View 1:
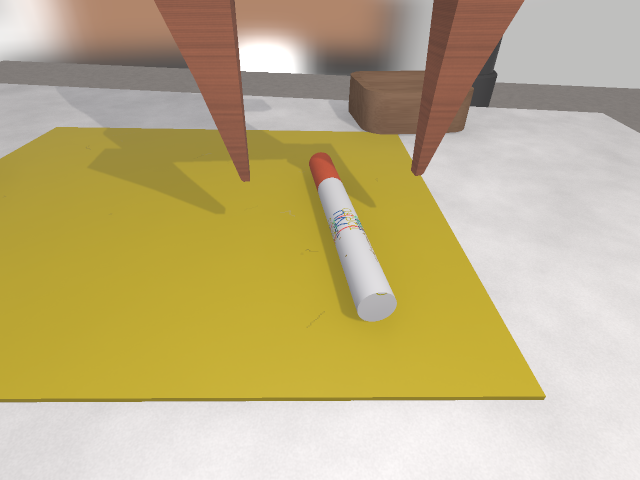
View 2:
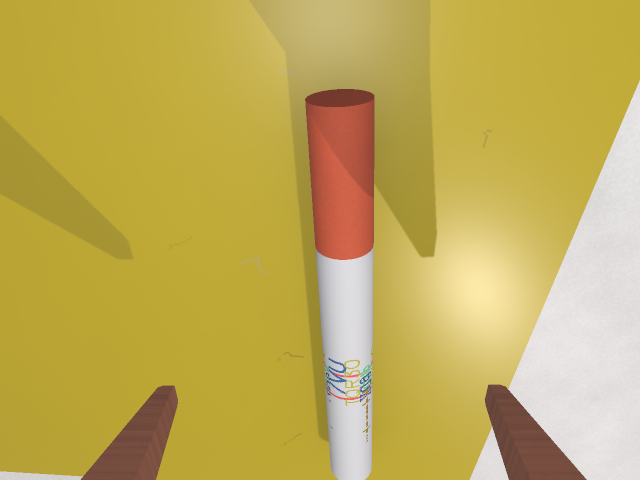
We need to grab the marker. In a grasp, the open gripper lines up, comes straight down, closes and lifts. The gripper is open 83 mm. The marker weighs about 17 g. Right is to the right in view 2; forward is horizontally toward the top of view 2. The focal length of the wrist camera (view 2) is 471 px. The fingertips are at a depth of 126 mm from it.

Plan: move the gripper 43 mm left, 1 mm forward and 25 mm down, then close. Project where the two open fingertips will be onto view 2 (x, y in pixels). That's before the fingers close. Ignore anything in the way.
(61, 325) and (326, 324)

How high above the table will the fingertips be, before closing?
7 mm

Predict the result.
A finger hits the marker on the way in.
